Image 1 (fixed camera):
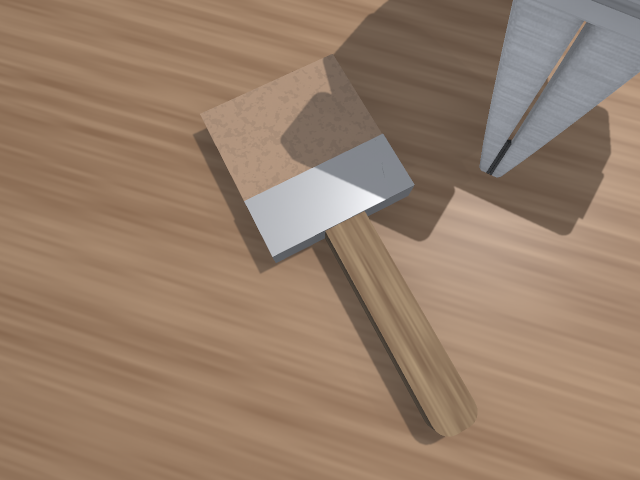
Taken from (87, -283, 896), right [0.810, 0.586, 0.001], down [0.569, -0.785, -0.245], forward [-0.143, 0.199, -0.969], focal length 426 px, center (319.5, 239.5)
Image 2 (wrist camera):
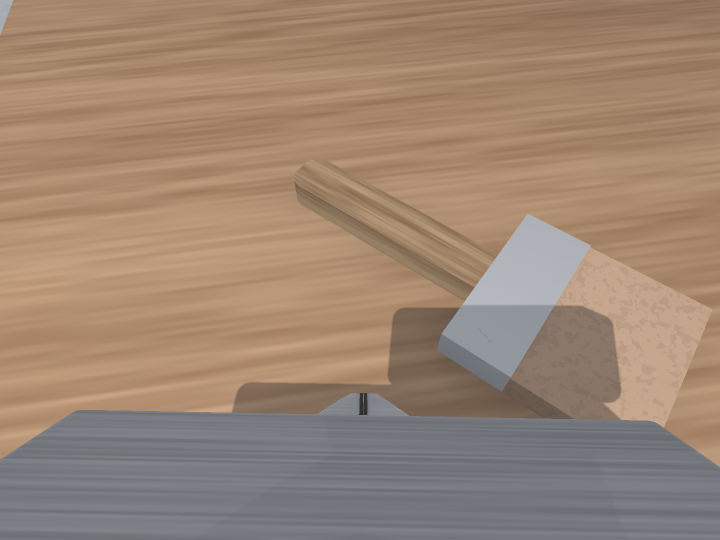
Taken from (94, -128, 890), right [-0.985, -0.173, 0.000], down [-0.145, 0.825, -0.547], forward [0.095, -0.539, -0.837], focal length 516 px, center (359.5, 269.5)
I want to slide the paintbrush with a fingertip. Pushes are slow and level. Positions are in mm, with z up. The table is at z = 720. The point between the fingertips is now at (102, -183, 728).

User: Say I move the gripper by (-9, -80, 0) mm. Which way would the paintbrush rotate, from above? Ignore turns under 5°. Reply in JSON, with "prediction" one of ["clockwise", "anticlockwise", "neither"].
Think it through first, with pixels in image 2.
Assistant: The push goes from (363, 399) to (420, 213).
In image 2, it goes mostly up.
The center of mass is at (508, 292).
The push's line passes left of the center of mass.
Pushing up, left of the center of mass, turns it clockwise.
Answer: {"prediction": "clockwise"}
